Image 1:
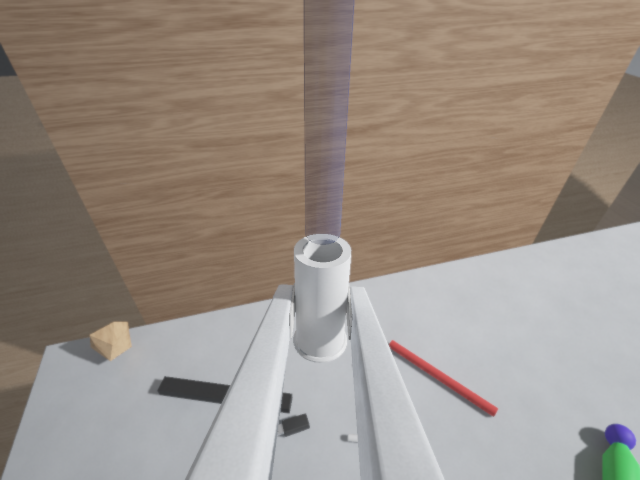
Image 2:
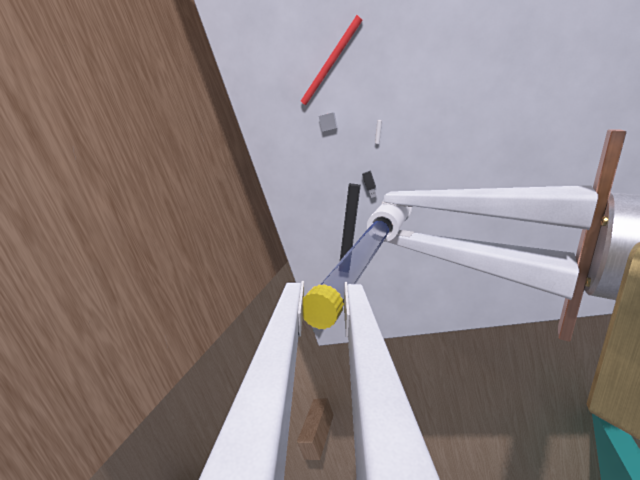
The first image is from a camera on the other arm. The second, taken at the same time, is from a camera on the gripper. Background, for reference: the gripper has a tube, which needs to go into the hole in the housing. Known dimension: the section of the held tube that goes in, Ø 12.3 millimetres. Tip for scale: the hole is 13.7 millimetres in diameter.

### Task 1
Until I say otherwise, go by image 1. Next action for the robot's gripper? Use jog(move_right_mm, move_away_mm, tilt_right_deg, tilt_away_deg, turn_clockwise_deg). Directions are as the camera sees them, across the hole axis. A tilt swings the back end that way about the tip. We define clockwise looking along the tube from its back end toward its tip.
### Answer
jog(0.1, -0.4, 0, 0, 0)

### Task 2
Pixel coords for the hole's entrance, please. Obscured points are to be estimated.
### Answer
(322, 249)

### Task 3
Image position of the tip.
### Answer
(322, 235)

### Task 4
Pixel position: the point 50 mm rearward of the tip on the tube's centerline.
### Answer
(326, 82)

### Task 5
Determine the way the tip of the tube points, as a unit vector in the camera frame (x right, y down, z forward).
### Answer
[-0.02, 0.82, 0.57]

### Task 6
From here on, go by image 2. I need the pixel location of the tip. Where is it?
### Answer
(379, 229)

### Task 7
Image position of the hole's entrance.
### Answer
(382, 226)

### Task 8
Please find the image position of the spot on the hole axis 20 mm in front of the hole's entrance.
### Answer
(375, 236)

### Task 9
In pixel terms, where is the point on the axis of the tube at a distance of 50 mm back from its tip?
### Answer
(357, 258)

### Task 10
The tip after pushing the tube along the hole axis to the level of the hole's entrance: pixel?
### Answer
(381, 227)

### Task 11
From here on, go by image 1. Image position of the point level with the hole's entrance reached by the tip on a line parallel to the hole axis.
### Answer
(322, 249)
